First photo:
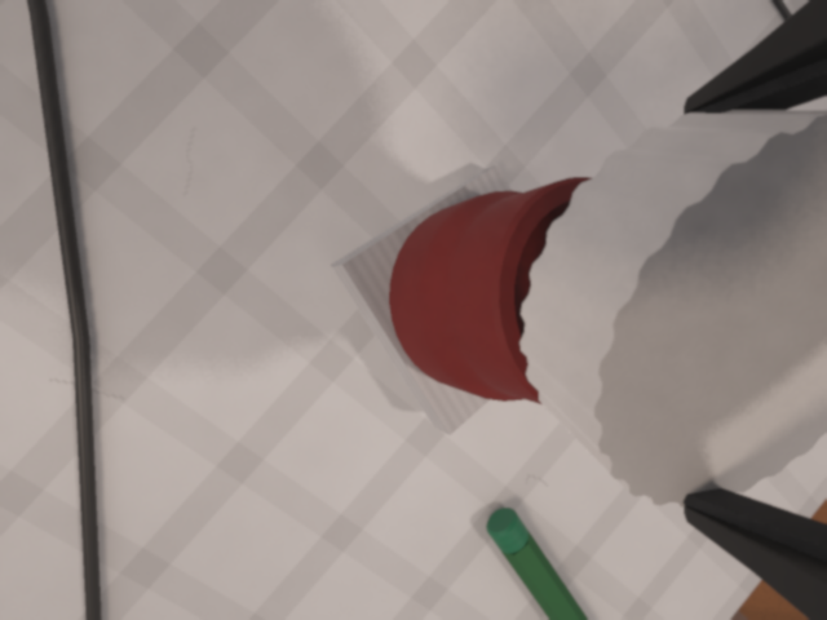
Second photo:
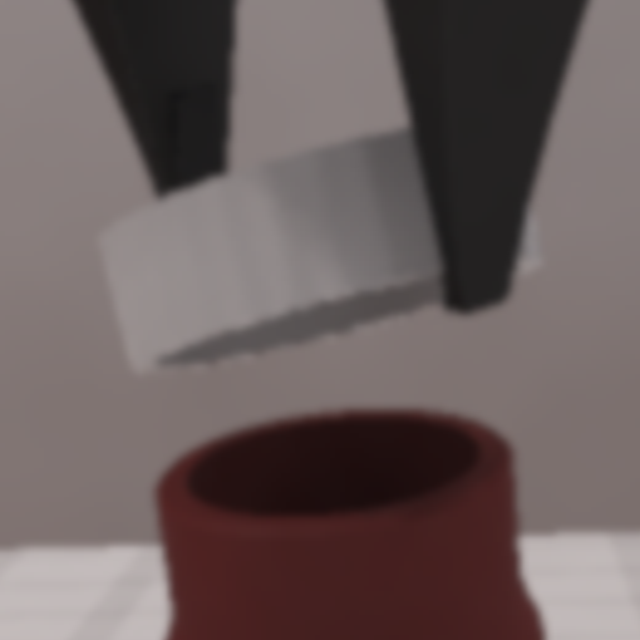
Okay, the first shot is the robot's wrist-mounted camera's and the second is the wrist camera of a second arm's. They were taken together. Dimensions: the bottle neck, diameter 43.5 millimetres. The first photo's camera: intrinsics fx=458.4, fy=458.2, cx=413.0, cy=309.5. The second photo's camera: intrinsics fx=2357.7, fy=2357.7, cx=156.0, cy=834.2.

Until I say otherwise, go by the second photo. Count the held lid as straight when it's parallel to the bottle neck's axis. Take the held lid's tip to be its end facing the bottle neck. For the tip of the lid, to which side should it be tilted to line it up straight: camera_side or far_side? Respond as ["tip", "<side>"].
["tip", "far_side"]

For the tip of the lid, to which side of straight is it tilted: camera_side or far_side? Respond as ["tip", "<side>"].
["tip", "camera_side"]

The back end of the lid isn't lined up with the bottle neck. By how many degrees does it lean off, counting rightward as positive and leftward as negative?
-8°

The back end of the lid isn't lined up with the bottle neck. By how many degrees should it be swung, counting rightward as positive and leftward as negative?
+8°

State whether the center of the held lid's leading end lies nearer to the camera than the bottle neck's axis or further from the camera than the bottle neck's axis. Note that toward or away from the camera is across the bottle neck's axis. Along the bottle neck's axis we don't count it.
further

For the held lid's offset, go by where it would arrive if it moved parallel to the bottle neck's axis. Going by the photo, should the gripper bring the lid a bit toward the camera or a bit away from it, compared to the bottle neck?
A bit toward the camera, 1.6 mm.

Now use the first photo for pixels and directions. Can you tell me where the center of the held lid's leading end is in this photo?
(671, 294)

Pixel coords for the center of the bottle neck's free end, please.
(593, 295)

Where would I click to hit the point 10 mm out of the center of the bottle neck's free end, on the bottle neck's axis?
(641, 295)

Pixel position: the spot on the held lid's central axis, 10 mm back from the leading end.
(733, 322)

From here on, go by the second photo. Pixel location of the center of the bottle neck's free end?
(331, 464)

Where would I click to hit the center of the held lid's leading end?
(335, 317)

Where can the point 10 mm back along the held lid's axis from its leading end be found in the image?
(315, 233)

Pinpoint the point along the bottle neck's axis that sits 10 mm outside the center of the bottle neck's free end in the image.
(323, 383)

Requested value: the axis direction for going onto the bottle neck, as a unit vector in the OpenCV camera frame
[0.13, 0.88, 0.46]

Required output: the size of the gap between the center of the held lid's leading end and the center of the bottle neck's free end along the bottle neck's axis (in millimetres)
17.2

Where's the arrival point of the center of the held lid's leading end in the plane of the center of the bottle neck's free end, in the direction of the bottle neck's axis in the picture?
(349, 457)

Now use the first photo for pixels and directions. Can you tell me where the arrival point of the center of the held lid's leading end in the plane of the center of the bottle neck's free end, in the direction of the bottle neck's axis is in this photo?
(582, 295)
